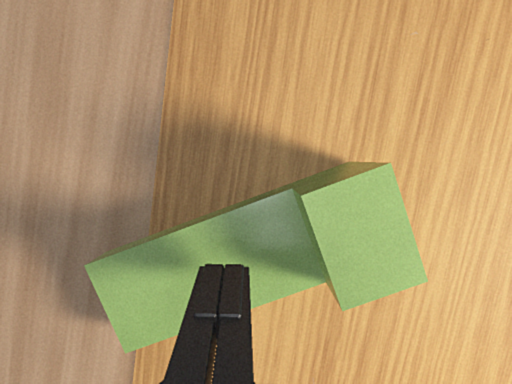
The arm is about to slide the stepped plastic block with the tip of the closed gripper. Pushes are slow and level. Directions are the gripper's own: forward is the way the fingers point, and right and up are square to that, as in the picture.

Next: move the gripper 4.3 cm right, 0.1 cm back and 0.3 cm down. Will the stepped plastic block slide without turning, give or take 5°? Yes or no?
Yes
